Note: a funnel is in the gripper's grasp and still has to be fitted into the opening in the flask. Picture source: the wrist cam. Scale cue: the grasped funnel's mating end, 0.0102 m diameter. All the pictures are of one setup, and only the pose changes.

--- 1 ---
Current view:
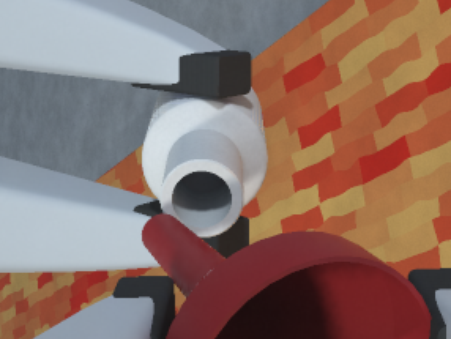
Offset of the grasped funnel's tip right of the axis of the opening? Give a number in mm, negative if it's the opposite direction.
-7.0
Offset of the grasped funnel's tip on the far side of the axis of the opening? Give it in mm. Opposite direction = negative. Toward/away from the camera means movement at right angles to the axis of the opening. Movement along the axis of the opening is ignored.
+6.8
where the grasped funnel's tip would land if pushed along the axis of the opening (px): [162, 226]

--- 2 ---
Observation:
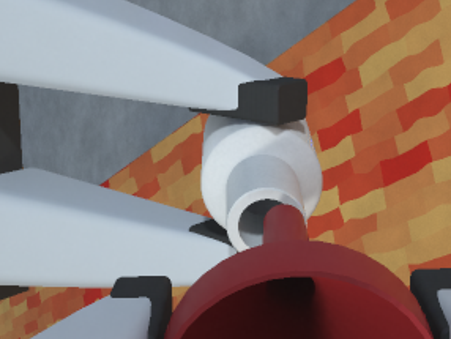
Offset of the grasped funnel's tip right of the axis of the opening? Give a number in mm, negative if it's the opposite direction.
+3.5
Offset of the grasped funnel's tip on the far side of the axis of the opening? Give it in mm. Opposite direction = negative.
-2.3
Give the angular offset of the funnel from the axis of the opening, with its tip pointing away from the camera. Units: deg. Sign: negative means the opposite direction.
0
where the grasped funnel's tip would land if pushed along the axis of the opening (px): [282, 213]

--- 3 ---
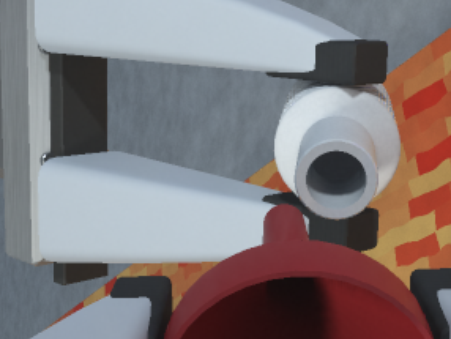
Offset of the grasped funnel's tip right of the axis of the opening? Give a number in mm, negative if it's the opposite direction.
-9.3
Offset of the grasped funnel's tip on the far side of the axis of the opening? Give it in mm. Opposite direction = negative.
+9.7
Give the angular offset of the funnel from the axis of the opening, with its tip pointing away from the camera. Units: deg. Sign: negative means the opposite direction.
-4
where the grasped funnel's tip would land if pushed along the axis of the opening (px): [284, 221]

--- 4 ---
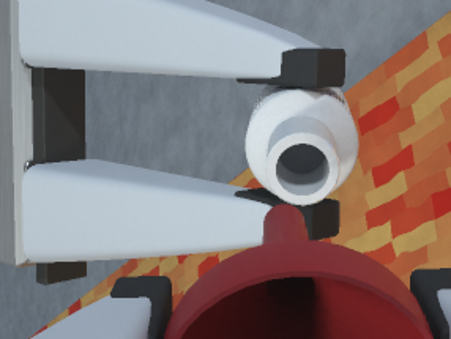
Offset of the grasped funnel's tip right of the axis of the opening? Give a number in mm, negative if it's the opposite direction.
-3.8
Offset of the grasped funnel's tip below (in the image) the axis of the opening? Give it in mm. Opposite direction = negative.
+5.4
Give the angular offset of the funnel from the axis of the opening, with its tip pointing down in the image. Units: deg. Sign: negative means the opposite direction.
-6
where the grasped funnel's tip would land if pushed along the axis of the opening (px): [285, 193]

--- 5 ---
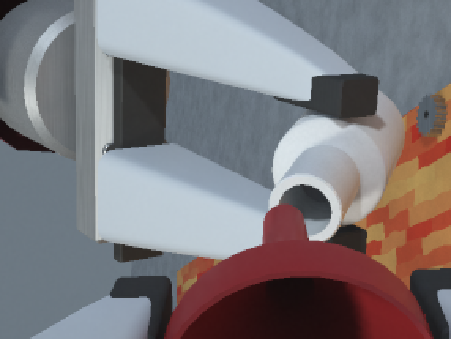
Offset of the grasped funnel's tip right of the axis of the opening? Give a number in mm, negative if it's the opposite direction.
-0.2
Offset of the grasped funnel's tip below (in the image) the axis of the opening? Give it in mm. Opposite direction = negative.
-4.0
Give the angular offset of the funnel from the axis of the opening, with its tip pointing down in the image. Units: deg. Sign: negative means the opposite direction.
0
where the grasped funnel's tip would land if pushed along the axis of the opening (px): [304, 193]

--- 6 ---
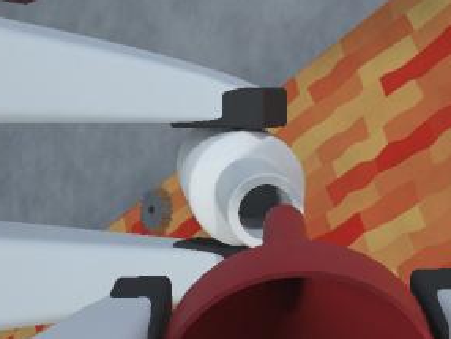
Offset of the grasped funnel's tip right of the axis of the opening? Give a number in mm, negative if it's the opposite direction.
+1.4
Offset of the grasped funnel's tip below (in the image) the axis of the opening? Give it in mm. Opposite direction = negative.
-0.4
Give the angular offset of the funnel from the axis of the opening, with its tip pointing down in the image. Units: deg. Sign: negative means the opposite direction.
-10
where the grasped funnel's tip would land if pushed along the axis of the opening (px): [272, 210]

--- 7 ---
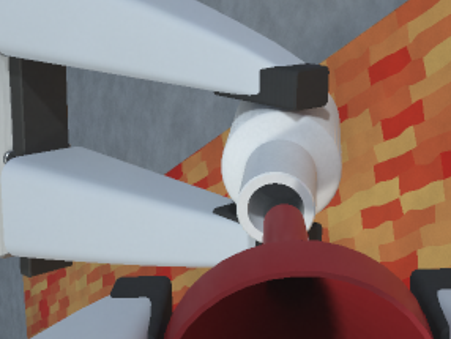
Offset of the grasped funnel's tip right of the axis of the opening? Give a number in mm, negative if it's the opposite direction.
+2.0
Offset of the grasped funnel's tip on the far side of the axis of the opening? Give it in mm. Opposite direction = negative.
-0.9
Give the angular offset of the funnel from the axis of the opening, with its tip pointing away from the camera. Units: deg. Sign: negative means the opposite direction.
+1
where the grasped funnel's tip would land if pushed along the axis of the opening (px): [285, 207]

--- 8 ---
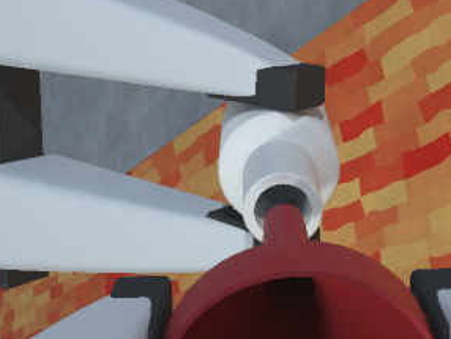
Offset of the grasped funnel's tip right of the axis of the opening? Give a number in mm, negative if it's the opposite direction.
0.0
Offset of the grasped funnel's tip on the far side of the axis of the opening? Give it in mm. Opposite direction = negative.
0.0
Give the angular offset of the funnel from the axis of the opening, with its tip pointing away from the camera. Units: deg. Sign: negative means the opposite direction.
0
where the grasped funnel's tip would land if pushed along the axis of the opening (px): [282, 211]
